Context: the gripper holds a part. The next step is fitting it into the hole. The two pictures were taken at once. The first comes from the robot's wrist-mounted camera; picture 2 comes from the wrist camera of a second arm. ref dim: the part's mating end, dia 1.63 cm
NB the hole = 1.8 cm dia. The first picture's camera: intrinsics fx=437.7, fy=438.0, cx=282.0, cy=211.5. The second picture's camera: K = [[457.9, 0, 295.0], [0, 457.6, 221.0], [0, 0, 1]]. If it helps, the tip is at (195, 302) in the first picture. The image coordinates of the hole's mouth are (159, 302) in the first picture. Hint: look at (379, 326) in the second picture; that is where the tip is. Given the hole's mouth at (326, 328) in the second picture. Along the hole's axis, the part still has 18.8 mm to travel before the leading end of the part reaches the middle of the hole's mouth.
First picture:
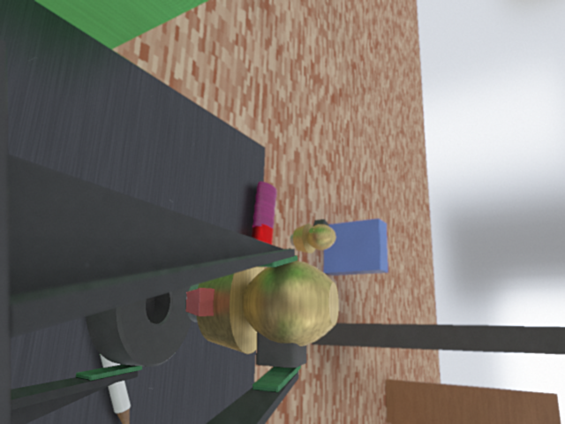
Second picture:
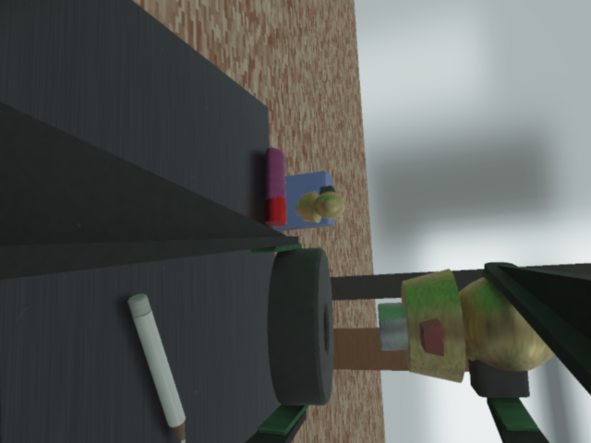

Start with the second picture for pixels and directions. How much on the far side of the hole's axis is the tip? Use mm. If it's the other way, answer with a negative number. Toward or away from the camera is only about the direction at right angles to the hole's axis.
-2
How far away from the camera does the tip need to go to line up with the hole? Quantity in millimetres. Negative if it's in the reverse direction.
2
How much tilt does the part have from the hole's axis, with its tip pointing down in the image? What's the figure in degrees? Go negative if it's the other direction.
1
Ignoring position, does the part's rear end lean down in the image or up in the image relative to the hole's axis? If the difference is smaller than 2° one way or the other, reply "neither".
neither
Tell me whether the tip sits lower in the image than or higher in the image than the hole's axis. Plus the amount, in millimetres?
Higher, 1 mm
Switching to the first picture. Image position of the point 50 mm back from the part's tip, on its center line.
(311, 303)
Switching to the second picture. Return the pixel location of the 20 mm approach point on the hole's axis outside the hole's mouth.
(382, 327)
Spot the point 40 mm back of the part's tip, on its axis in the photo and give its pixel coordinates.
(498, 323)
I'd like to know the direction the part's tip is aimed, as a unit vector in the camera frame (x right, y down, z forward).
[-0.99, 0.06, 0.15]
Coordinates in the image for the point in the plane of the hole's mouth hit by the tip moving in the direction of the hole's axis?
(326, 327)
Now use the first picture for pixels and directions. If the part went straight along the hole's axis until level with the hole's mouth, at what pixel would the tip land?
(157, 300)
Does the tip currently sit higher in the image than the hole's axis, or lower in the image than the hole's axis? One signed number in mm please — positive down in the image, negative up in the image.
-1
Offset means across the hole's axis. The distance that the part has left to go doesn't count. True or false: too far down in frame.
False
